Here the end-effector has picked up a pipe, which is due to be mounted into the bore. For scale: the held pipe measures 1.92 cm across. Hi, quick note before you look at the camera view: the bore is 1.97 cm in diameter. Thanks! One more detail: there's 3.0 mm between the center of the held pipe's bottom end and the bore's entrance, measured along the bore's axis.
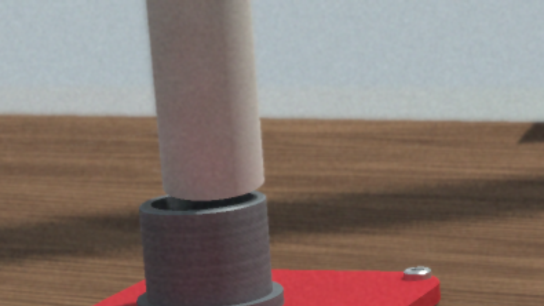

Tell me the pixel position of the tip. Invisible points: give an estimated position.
(213, 183)
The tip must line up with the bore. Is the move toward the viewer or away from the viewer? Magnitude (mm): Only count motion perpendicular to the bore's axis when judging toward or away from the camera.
0 mm
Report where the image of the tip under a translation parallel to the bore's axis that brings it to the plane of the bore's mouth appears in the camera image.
(214, 199)
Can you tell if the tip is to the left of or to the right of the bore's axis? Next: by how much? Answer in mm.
Right, 2 mm
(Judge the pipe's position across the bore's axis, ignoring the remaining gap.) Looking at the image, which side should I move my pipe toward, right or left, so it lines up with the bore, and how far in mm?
Left, 2 mm
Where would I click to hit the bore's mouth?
(202, 200)
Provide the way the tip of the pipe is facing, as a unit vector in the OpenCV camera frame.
[0.11, 0.91, 0.40]
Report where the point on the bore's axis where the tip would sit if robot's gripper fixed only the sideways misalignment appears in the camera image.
(200, 184)
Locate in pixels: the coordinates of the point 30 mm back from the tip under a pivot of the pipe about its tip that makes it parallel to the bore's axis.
(200, 23)
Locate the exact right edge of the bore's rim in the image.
(253, 195)
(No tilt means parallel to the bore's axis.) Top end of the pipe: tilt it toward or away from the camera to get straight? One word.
away
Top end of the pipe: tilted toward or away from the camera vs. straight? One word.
toward
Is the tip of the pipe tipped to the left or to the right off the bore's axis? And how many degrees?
0°
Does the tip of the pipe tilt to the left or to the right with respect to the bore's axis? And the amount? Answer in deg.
0°
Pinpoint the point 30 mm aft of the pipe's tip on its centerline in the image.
(200, 28)
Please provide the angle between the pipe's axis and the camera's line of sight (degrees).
72°
